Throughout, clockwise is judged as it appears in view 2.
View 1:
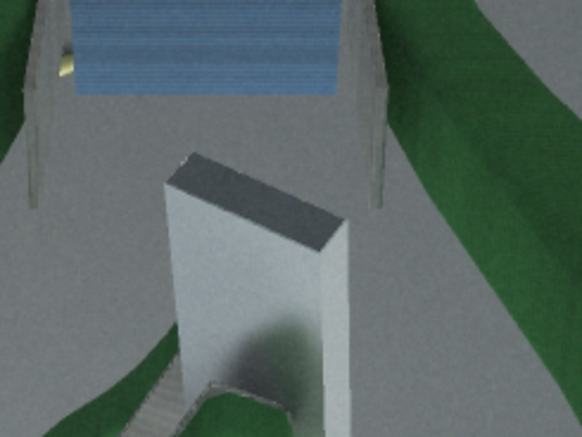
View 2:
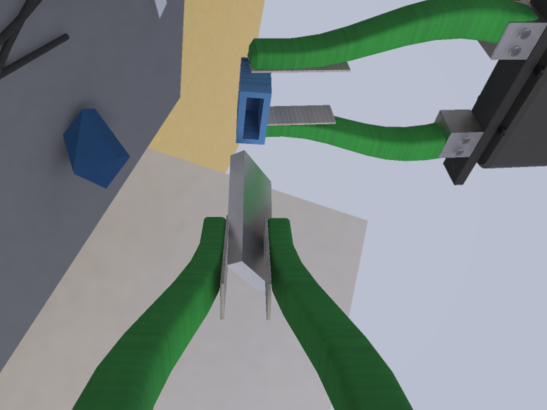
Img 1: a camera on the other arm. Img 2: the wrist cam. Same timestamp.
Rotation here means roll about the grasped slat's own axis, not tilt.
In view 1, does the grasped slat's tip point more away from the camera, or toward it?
Toward
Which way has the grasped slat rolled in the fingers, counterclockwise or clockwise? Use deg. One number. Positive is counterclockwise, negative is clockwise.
+30
